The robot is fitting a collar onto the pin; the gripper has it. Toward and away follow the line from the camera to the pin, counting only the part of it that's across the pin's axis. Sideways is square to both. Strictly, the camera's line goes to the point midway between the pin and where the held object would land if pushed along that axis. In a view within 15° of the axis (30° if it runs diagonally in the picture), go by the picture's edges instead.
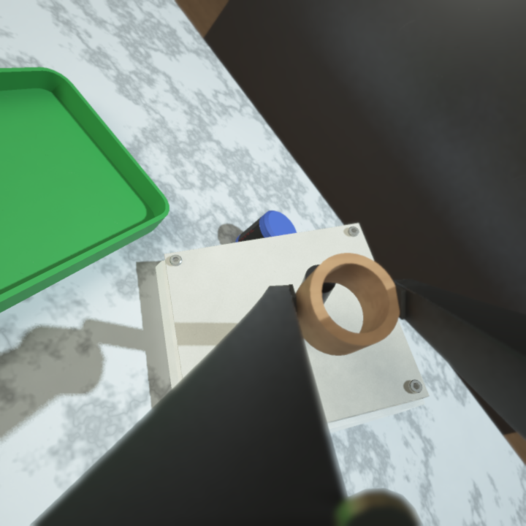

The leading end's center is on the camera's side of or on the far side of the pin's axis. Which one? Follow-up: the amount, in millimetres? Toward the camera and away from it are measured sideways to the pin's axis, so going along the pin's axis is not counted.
camera's side, 10.5 mm
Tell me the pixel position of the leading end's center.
[333, 312]
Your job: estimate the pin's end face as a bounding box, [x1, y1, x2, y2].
[304, 264, 336, 293]
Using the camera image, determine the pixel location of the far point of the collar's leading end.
[351, 280]
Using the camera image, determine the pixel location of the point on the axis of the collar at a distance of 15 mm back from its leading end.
[353, 298]
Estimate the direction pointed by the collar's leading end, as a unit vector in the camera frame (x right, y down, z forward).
[-0.23, 0.38, 0.90]
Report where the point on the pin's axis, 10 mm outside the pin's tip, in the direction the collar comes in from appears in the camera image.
[327, 265]
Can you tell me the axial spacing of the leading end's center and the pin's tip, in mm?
3.3 mm
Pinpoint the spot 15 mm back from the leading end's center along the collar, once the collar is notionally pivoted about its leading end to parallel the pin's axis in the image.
[345, 294]
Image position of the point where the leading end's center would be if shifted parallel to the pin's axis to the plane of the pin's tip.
[330, 316]
